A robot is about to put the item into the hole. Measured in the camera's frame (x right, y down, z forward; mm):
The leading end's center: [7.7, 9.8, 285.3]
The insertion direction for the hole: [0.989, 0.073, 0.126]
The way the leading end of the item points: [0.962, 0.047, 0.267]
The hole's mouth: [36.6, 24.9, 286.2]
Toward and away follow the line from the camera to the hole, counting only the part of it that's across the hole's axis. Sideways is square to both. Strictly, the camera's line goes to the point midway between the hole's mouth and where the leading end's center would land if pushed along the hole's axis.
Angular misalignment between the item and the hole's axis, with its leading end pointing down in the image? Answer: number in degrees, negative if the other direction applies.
-2
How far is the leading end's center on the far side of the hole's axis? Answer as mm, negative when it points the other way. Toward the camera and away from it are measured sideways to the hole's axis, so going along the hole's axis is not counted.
2.1
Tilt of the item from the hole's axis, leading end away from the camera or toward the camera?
away
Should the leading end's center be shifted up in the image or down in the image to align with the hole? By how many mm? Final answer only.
down, 13.1 mm
